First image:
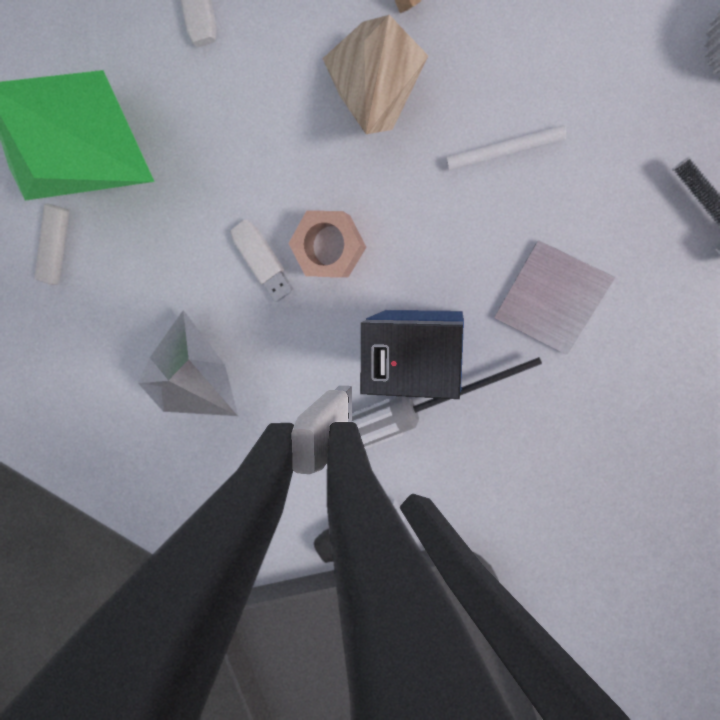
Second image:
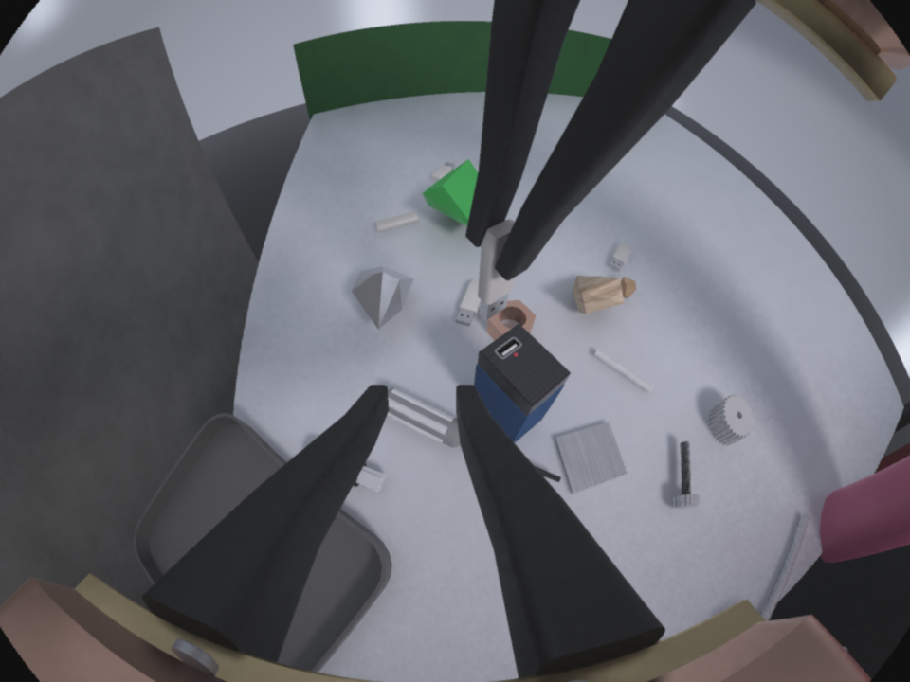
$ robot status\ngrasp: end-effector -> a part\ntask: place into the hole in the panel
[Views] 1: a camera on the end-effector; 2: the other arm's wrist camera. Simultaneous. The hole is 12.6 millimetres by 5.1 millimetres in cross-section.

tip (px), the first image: x=345, y=403
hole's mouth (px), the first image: x=380, y=362
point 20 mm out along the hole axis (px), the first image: x=371, y=372
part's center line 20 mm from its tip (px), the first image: x=329, y=420
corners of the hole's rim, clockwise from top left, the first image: x=373, y=346, x=386, y=347, x=386, y=379, x=373, y=378
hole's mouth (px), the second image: x=508, y=347
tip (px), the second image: x=492, y=310
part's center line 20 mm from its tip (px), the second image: x=497, y=279
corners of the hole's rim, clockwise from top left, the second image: x=496, y=351, x=513, y=338, x=520, y=344, x=502, y=357
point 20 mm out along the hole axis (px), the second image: x=514, y=325
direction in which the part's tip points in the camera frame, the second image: [0.01, 0.54, 0.84]
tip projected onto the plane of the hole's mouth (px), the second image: x=487, y=347
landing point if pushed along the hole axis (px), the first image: x=363, y=383
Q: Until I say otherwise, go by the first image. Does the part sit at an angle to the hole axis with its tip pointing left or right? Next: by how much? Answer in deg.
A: 0 degrees
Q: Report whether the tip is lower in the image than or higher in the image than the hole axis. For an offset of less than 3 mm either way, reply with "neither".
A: lower
